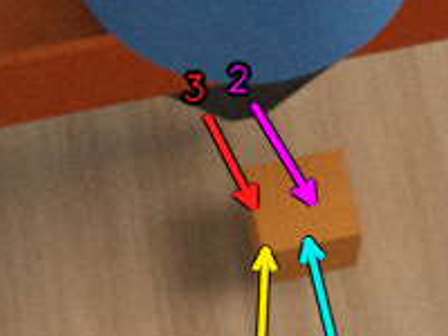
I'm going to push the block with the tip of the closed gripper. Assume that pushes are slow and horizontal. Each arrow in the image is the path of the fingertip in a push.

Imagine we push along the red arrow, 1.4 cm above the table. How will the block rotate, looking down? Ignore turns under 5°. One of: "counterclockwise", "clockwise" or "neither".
counterclockwise
